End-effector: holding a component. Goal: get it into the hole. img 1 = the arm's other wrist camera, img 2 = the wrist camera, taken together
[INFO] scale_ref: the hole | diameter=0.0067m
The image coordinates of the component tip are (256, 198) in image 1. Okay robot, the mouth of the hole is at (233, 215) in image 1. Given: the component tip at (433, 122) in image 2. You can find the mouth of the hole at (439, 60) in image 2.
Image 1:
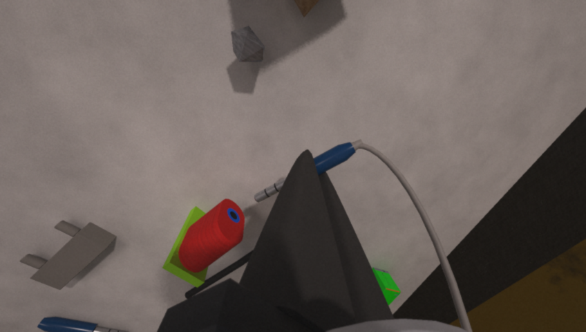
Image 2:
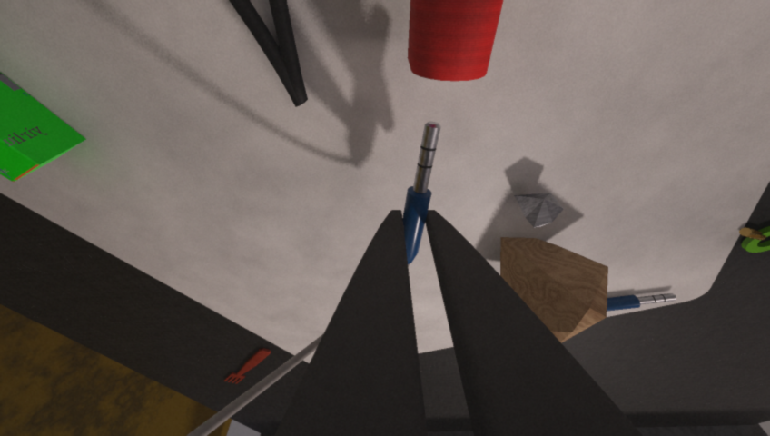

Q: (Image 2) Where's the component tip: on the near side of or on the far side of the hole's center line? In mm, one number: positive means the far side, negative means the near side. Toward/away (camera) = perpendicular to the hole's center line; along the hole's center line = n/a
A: -1.2
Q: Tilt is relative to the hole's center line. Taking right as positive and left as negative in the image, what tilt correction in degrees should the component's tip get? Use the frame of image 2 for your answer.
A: -5°
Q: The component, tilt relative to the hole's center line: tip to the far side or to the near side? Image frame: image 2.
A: far side
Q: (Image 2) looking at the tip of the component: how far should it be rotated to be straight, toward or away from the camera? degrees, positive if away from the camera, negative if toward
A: -9°
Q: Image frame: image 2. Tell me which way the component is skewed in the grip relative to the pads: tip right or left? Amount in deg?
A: 6 degrees right
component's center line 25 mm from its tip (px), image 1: (287, 181)
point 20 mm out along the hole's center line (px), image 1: (255, 198)
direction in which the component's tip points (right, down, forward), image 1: [-0.86, 0.47, 0.22]
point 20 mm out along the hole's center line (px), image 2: (432, 119)
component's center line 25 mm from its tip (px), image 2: (421, 181)
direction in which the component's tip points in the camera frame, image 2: [0.10, -0.82, -0.56]
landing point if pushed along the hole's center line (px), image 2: (440, 61)
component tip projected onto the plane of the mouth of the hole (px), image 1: (233, 216)
